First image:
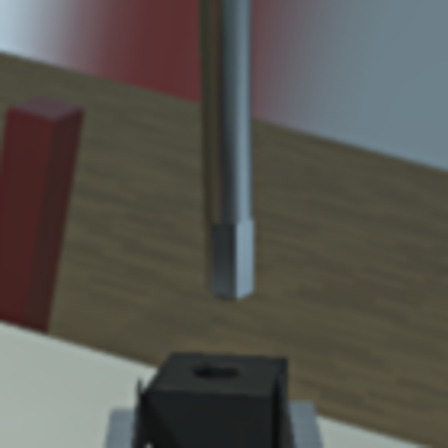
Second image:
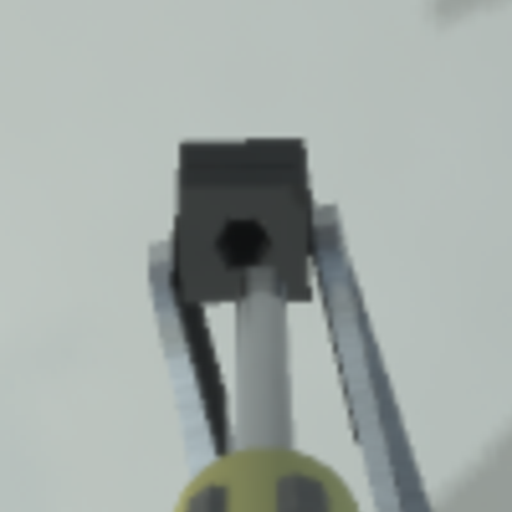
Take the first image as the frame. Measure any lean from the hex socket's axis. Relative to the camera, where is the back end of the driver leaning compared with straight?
Toward the camera

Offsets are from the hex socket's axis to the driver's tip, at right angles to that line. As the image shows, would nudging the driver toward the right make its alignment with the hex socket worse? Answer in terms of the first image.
Yes

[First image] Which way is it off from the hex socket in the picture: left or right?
Right

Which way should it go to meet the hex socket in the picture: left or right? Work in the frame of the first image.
Left

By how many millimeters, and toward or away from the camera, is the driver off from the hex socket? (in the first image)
2 mm toward the camera.
